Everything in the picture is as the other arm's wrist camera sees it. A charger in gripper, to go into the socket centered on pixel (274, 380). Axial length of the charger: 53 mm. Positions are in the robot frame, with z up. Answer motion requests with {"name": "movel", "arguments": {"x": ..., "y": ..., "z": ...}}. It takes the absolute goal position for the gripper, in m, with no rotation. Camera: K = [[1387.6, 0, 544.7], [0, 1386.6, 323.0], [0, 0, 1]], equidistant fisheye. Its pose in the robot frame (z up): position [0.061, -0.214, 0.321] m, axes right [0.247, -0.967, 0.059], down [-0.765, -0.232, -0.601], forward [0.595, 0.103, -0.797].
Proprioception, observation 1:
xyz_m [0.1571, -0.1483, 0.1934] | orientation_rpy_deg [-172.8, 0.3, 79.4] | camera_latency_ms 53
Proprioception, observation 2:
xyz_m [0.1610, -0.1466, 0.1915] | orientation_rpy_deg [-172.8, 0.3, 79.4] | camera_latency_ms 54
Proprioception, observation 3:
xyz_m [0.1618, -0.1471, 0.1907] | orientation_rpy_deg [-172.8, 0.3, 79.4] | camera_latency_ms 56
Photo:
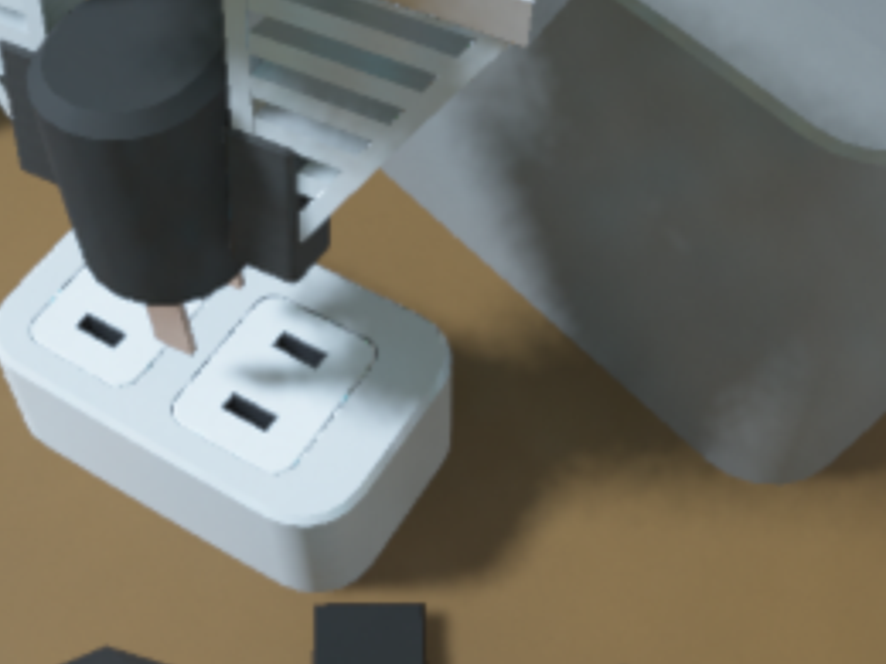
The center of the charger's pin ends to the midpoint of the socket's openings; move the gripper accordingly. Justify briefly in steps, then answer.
Now at [0.1618, -0.1471, 0.1907]
Move by [-0.0022, -0.0112, -0.0089]
x: 0.1618 - 0.0022 = 0.1596
y: -0.1471 - 0.0112 = -0.1583
z: 0.1907 - 0.0089 = 0.1818
Answer: {"name": "movel", "arguments": {"x": 0.1596, "y": -0.1583, "z": 0.1818}}

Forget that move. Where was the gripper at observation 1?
[0.1571, -0.1483, 0.1934]

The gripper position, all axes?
[0.1618, -0.1471, 0.1907]

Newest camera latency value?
56 ms

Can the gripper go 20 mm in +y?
{"name": "movel", "arguments": {"x": 0.1618, "y": -0.1271, "z": 0.1907}}
